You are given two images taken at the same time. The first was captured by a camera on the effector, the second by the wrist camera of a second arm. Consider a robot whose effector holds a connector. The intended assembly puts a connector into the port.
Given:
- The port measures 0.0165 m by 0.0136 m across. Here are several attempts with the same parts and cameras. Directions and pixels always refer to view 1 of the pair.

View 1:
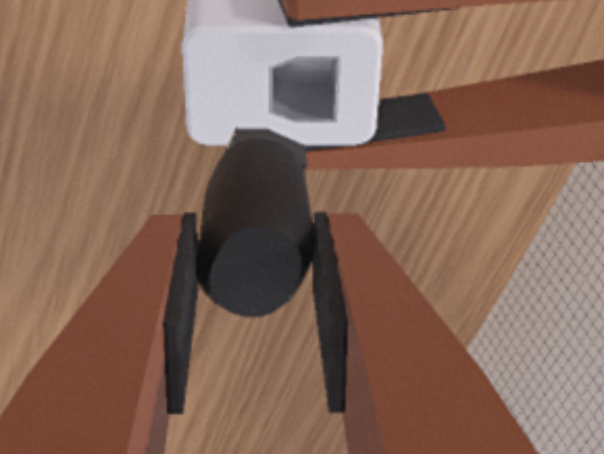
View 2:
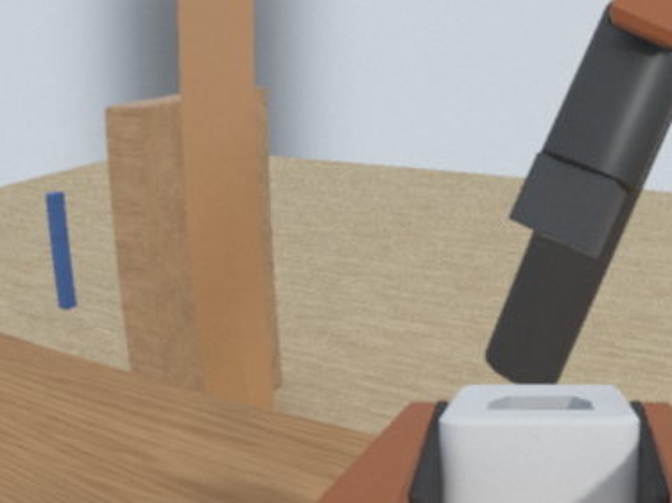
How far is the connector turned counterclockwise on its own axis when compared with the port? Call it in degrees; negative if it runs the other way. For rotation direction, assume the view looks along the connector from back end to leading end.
-25
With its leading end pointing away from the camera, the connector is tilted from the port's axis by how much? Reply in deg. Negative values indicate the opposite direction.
24
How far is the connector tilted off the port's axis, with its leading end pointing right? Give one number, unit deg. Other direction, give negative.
-1

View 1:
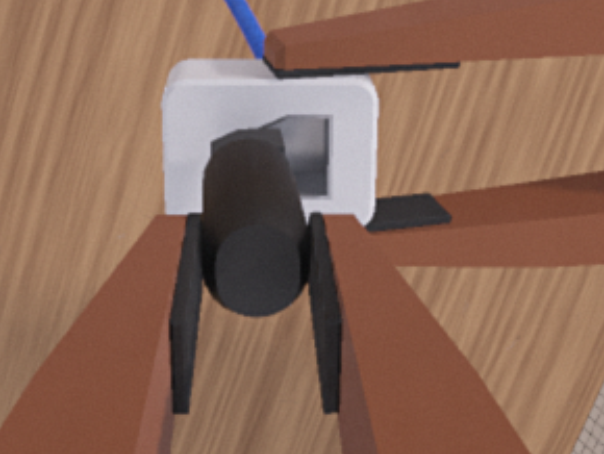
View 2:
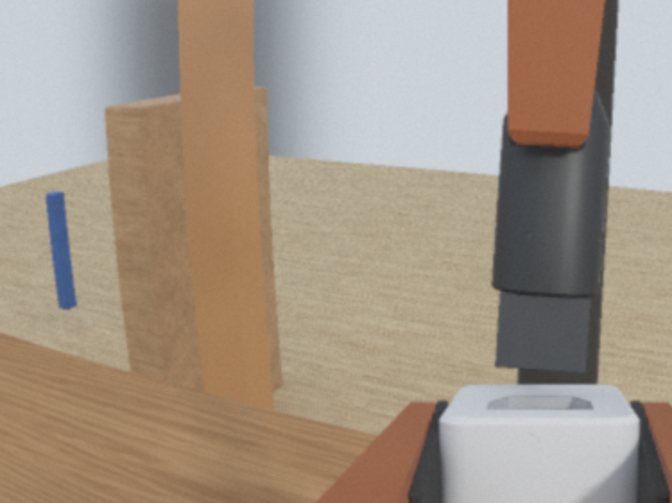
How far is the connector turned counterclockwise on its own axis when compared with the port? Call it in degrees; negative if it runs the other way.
0
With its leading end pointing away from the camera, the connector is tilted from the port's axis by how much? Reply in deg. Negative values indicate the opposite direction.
4
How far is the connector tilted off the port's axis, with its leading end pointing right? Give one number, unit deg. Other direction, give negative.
-3

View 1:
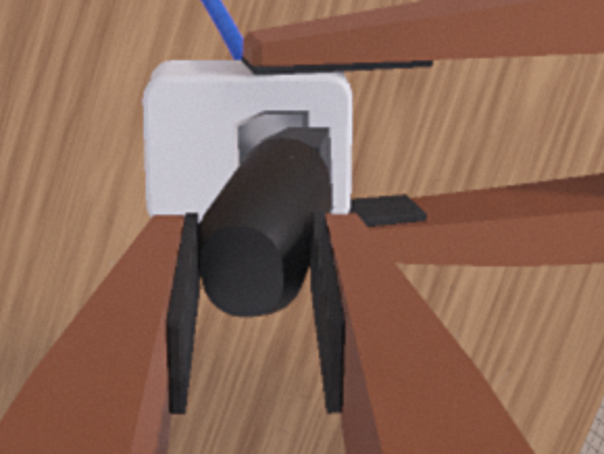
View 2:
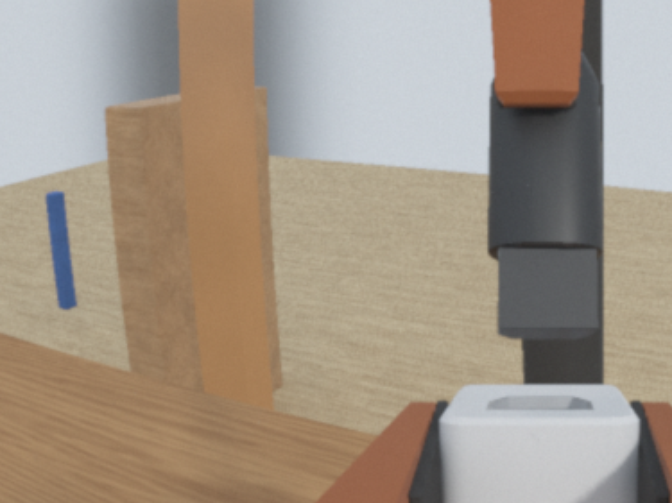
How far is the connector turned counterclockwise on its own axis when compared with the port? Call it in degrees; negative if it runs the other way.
3
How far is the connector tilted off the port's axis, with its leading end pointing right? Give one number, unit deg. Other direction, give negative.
12

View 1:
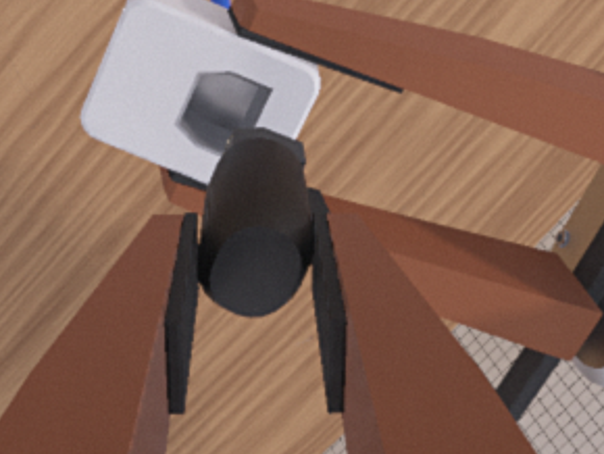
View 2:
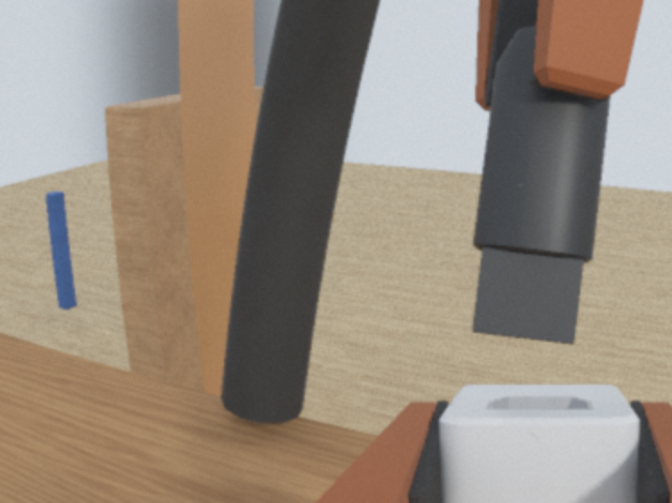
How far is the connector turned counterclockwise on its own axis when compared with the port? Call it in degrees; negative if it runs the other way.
2
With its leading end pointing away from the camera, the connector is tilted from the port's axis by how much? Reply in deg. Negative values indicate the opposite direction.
7

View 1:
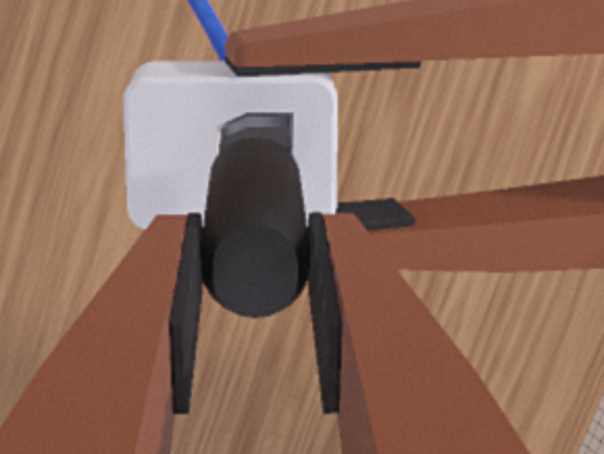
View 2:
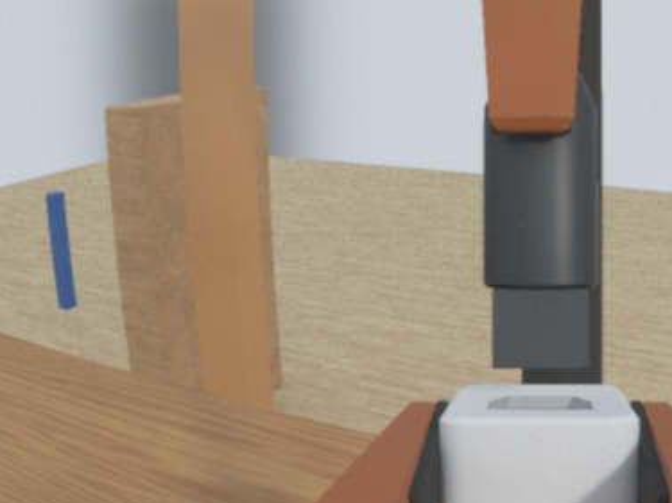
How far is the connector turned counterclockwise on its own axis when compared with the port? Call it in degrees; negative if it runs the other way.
0
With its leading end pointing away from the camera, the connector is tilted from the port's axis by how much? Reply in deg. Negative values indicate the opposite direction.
0
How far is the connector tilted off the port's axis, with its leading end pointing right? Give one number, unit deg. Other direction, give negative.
0
